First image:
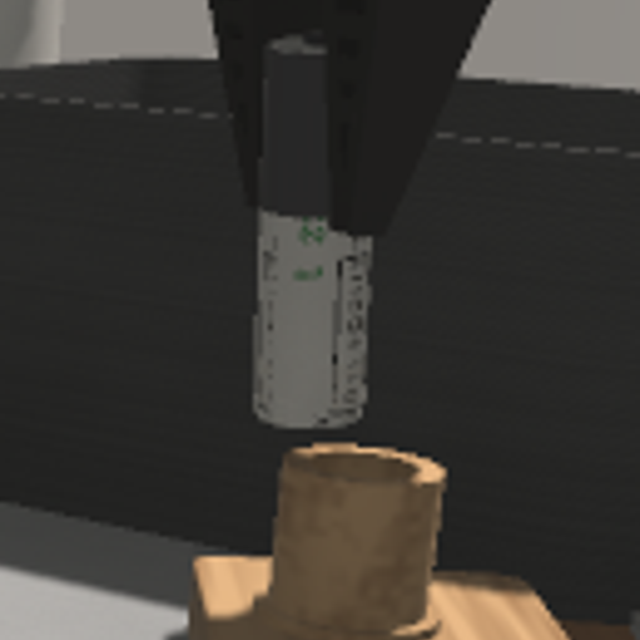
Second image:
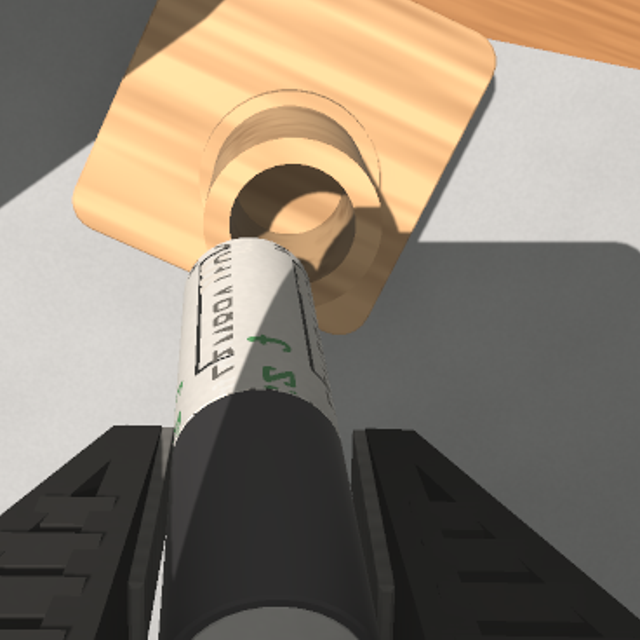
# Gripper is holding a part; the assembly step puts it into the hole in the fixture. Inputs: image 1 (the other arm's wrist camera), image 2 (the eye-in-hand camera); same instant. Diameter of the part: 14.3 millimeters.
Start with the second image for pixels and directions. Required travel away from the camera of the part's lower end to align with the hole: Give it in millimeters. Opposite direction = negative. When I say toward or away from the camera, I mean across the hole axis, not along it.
-6.1
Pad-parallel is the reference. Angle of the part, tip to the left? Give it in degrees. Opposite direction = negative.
3
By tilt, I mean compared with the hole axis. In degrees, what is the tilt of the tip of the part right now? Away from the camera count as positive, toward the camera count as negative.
-6°
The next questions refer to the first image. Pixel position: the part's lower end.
[307, 414]
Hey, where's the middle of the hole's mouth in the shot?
[363, 464]
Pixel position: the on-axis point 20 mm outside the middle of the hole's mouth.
[380, 319]
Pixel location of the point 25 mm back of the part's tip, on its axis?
[315, 234]
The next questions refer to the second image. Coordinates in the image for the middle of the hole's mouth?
[292, 225]
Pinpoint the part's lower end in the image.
[247, 294]
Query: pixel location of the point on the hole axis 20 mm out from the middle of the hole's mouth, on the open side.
[297, 289]
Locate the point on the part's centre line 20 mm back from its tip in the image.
[254, 400]
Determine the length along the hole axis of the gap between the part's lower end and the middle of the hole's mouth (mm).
6.1 mm
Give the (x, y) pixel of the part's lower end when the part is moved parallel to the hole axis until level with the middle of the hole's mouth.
[248, 274]
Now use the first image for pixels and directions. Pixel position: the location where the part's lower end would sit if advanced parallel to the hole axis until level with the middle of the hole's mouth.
[302, 457]
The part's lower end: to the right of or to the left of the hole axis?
left
